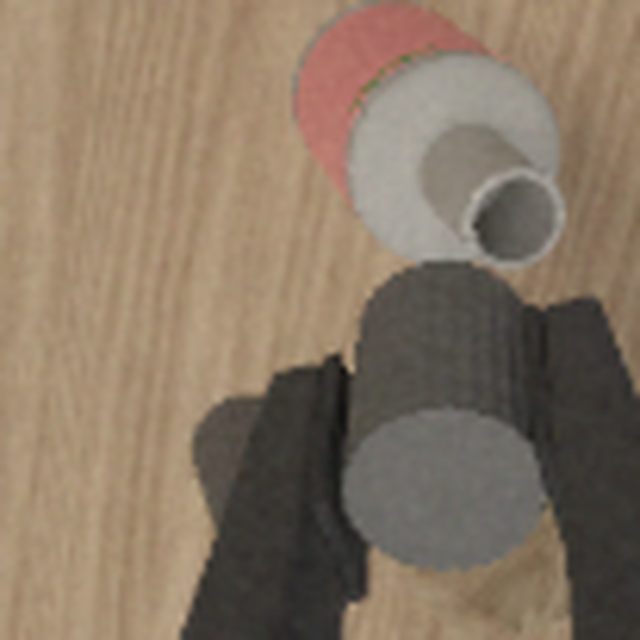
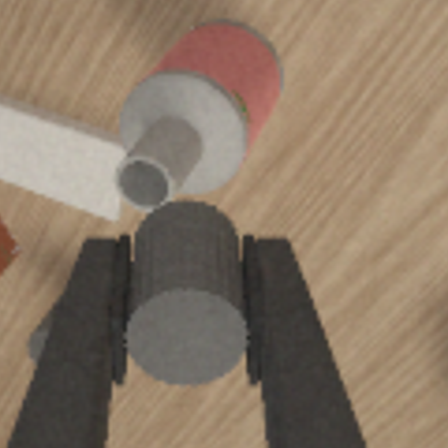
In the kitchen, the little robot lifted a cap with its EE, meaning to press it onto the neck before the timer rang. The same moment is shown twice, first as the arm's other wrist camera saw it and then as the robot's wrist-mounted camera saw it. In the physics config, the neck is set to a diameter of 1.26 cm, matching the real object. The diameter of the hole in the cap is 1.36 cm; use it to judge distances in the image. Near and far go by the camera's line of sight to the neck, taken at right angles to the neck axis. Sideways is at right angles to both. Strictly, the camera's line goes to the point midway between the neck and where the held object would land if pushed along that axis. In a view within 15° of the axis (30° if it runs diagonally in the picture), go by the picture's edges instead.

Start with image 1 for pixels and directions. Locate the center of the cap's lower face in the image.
[445, 337]
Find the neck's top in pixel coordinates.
[515, 220]
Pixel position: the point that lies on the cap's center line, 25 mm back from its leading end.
[445, 482]
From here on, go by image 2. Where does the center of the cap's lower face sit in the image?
[186, 245]
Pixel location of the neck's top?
[143, 184]
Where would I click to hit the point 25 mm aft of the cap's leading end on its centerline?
[186, 333]
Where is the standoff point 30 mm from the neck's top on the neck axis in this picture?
[80, 268]
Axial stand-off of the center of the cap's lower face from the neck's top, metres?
0.0185 m
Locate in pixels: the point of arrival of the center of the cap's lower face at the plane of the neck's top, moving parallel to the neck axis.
[217, 194]
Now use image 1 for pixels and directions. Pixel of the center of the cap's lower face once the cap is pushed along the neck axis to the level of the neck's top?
[398, 273]
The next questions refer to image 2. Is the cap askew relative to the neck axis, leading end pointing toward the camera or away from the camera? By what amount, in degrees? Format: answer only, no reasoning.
Away, 10.7 degrees
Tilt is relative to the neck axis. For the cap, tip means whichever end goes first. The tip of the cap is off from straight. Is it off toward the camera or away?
away
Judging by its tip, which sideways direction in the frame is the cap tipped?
Left
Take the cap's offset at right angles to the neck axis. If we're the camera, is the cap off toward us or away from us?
toward us
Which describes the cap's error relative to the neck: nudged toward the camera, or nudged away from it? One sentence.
It's nudged toward the camera.
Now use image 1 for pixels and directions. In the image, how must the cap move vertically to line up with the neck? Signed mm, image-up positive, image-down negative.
+4.9 mm
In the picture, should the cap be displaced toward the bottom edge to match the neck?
No
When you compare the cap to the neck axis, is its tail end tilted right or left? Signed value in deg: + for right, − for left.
-17.1
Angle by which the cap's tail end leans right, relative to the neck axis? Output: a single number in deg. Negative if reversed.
-17.1
